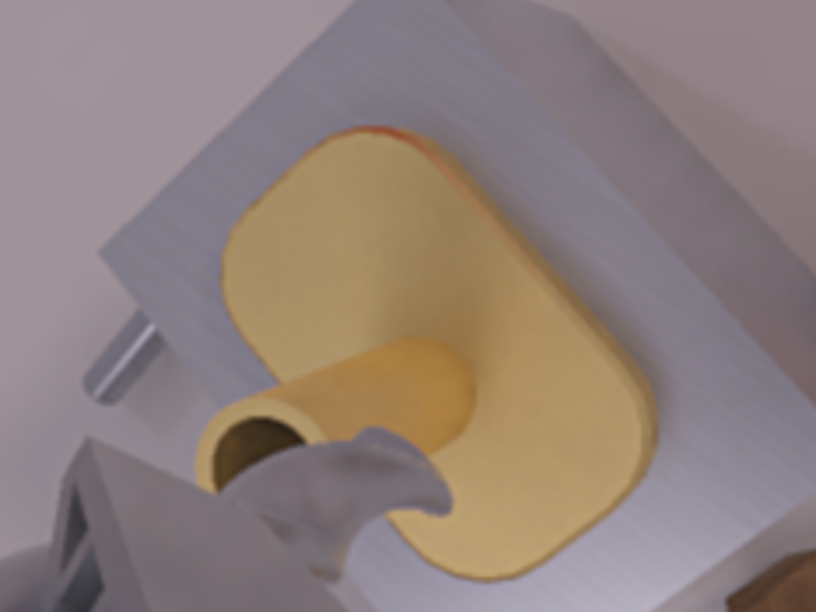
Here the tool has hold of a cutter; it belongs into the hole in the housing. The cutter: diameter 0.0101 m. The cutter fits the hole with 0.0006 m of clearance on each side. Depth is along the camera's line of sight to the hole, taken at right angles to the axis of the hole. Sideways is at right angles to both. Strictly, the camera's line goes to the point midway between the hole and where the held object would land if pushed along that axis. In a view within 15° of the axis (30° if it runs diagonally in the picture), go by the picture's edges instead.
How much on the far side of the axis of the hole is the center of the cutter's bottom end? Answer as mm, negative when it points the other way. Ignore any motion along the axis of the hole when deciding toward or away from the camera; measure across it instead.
-18.1

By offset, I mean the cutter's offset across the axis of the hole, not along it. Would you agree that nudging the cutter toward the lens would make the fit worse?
Yes

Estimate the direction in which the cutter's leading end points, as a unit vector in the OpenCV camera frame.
[0.49, 0.00, 0.87]

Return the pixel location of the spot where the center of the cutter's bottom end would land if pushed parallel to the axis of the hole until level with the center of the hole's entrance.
(452, 440)

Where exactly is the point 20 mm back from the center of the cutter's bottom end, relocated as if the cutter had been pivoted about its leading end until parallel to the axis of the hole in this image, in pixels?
(325, 523)

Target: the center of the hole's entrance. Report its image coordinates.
(264, 473)

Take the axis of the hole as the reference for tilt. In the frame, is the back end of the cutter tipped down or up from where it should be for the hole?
up

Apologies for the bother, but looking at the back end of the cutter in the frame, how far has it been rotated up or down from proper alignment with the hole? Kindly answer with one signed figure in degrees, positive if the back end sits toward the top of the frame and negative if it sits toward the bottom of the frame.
+3°

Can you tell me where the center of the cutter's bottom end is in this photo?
(405, 470)

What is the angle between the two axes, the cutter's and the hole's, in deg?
3°
